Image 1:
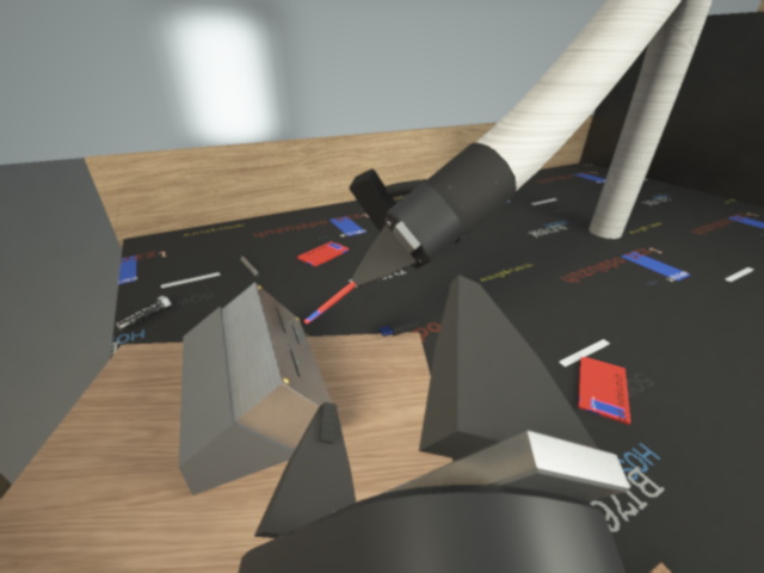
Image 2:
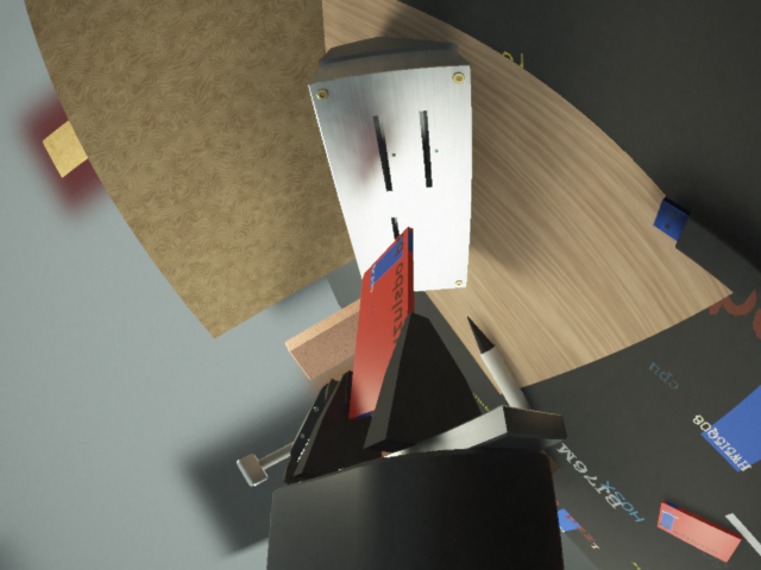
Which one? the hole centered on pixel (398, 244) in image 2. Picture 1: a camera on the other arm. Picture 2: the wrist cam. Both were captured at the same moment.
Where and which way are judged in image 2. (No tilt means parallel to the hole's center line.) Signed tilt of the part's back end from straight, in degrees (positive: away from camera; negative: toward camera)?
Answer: +4.6°
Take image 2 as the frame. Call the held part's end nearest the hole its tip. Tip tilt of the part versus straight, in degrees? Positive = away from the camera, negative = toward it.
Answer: -4.6°
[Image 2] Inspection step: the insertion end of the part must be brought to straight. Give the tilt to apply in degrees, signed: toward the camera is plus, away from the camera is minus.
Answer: -4.6°
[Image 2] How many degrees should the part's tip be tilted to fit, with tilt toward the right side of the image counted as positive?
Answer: -2.2°
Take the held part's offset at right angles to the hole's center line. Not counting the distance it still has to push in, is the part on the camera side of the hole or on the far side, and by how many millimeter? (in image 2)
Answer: On the camera side, 22.8 mm.
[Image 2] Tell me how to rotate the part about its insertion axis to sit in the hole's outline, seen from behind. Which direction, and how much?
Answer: Counterclockwise, 38.9 degrees
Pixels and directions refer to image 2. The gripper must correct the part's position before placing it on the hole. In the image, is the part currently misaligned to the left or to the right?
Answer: To the left
